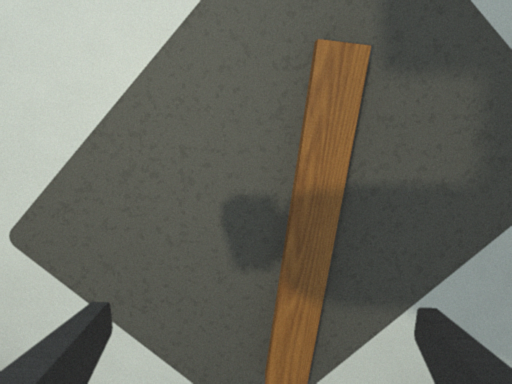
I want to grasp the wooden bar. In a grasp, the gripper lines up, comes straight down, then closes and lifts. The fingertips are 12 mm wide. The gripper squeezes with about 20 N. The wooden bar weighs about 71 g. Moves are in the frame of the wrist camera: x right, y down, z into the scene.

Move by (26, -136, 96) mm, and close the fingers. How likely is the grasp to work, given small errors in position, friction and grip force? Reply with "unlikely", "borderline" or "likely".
unlikely
